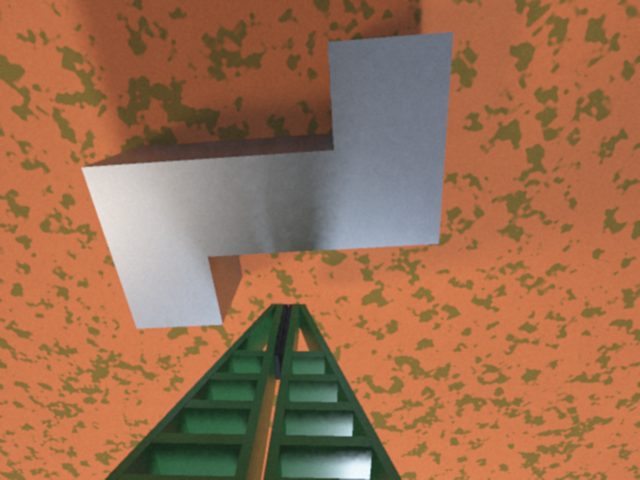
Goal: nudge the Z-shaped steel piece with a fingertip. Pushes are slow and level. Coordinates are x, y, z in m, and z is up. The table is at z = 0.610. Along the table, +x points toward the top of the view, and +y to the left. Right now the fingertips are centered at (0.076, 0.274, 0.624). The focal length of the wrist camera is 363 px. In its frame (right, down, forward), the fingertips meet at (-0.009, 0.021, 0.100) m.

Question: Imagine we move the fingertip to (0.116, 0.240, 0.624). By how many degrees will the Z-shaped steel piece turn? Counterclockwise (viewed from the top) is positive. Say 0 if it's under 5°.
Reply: 20
